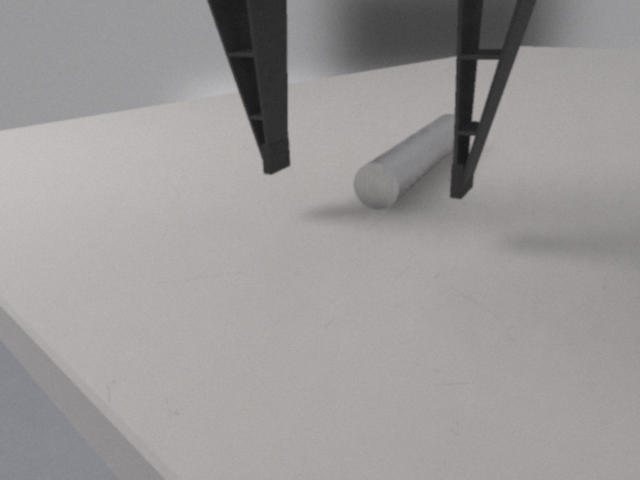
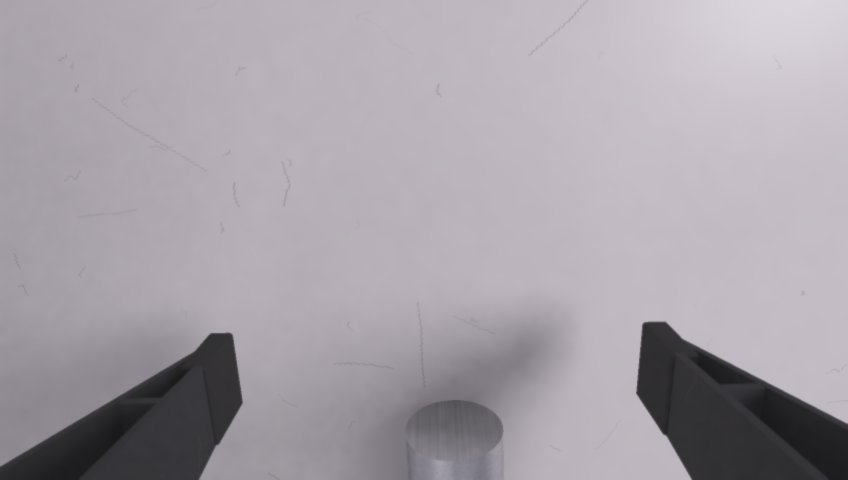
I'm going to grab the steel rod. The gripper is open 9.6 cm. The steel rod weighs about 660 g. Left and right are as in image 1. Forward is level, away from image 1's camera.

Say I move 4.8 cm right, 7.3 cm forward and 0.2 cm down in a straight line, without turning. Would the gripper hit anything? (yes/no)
no
